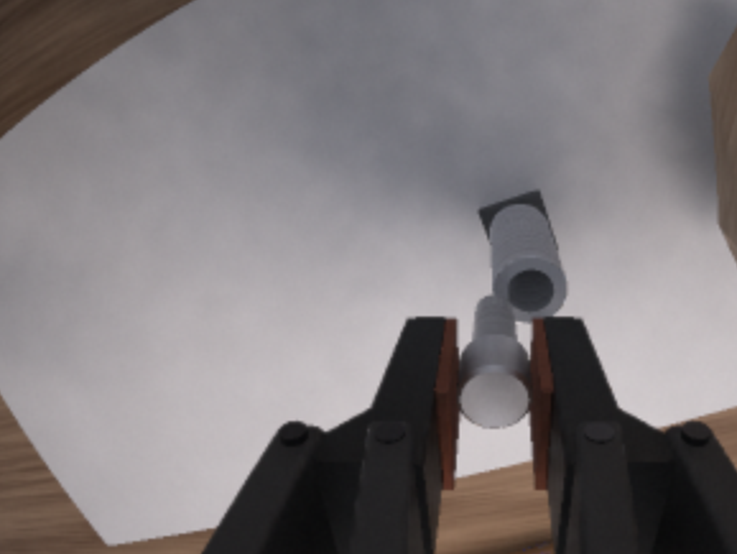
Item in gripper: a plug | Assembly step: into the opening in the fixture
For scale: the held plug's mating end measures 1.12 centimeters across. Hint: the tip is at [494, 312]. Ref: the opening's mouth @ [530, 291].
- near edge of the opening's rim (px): [528, 269]
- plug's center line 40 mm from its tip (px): [494, 400]
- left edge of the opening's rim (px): [507, 293]
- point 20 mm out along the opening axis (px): [537, 329]
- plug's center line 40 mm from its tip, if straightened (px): [499, 404]
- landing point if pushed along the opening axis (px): [494, 311]
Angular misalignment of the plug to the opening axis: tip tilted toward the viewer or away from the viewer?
away
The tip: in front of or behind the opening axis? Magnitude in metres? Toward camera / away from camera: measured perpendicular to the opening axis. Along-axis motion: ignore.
behind, 0.005 m
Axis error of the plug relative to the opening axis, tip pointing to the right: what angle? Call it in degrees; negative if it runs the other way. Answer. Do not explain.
1
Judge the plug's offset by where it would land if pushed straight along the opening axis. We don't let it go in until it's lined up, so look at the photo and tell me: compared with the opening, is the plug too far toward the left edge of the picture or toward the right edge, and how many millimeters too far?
Toward the left edge, 10 mm
